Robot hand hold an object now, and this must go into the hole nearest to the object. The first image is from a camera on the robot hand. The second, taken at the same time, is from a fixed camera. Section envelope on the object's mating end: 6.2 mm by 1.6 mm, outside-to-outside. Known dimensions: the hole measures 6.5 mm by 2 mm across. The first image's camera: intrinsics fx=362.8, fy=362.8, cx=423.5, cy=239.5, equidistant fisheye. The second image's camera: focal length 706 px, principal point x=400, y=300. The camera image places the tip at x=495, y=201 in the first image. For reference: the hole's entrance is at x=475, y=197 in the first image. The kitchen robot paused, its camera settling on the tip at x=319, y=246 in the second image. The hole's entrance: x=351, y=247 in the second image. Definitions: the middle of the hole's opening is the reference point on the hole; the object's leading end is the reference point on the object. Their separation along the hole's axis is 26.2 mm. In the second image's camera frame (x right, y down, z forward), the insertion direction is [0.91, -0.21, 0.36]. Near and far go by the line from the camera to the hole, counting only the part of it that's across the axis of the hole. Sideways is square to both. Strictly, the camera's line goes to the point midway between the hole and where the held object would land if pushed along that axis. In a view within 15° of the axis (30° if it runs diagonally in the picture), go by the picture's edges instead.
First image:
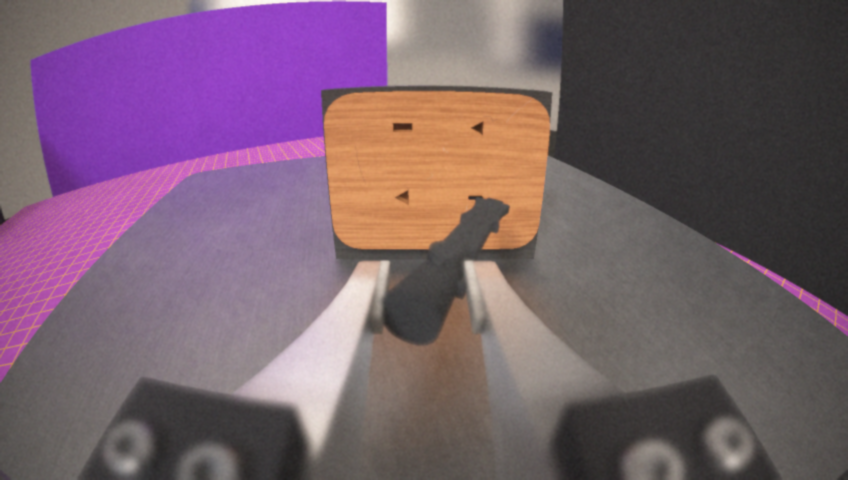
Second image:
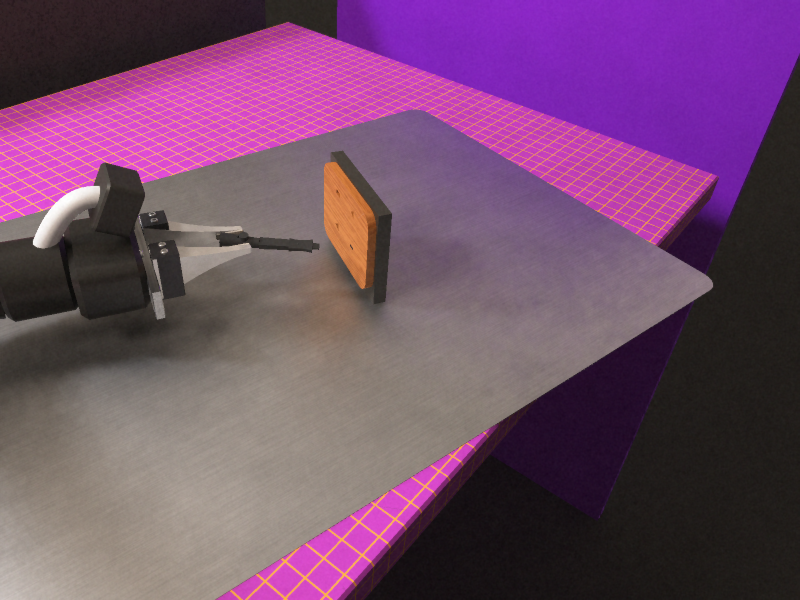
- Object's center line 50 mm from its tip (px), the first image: x=447, y=267
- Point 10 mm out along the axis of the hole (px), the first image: x=478, y=206
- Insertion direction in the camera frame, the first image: [0.00, -0.44, 0.90]
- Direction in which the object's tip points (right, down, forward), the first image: [0.38, -0.39, 0.84]
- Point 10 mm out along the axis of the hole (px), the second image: x=338, y=249
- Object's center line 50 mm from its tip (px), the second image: x=249, y=242
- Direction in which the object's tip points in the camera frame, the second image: [1.00, 0.05, 0.08]
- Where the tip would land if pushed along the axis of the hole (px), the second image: x=353, y=240
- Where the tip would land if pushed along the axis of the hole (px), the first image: x=483, y=179

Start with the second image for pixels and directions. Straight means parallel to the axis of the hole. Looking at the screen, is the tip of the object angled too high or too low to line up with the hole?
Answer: Too low

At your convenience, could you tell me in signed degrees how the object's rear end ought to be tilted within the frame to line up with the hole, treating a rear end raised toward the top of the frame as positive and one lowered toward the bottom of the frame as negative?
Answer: -14.5°

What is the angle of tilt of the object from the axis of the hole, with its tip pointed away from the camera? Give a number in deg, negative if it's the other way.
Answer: -17.6

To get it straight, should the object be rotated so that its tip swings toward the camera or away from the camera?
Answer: Away from the camera

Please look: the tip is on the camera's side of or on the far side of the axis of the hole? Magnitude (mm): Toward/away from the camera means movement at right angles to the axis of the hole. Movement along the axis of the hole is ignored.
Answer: Camera's side, 7 mm
